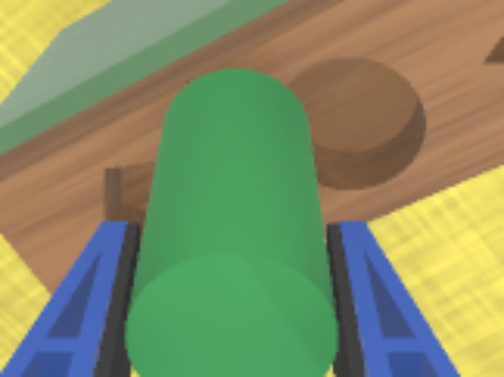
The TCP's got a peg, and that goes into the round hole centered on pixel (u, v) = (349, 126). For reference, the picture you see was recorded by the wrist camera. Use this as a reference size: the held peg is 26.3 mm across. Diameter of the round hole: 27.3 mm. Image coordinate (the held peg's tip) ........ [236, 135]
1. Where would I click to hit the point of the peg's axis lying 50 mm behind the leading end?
[231, 334]
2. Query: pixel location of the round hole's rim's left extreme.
[274, 117]
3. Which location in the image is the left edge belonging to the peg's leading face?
[162, 130]
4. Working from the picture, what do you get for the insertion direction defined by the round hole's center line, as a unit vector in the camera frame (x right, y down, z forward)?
[0.10, -0.41, 0.91]
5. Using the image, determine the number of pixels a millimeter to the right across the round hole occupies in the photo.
5.6
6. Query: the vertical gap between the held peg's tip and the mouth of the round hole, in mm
4.3 mm
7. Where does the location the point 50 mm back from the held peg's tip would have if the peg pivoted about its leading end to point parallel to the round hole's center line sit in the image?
[189, 331]
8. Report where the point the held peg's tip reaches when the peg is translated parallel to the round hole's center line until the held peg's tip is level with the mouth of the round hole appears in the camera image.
[238, 124]
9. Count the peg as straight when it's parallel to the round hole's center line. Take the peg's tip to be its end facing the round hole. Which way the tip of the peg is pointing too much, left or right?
It points too much to the left.
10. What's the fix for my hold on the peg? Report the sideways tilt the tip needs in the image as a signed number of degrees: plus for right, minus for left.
6°
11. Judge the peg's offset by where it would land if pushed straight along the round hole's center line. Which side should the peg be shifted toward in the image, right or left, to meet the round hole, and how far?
Right, 20.0 mm
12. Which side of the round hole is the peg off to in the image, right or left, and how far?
Left, 20.0 mm
